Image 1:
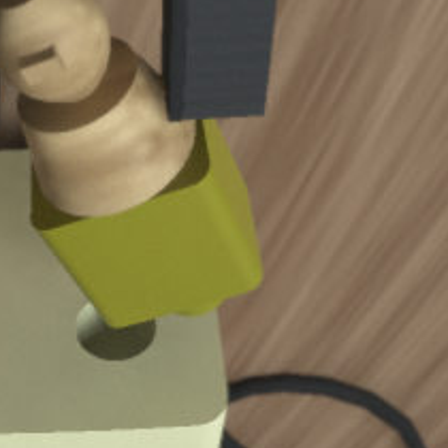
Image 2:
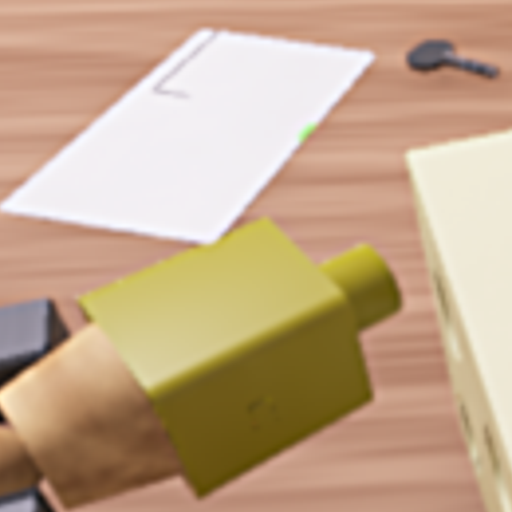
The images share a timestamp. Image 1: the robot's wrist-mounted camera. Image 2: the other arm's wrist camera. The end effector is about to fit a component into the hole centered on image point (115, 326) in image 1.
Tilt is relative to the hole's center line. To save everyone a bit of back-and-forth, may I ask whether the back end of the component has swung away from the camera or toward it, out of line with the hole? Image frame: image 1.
Toward
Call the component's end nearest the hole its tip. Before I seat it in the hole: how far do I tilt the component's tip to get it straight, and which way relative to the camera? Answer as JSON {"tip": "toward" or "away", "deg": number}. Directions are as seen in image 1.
{"tip": "toward", "deg": 4}
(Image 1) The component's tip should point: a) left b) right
a
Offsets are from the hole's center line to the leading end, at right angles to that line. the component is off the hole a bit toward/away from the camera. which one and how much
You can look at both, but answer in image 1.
away, 3.6 mm
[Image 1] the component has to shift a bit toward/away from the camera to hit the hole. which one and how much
toward, 3.6 mm
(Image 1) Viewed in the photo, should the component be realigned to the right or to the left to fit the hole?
Left
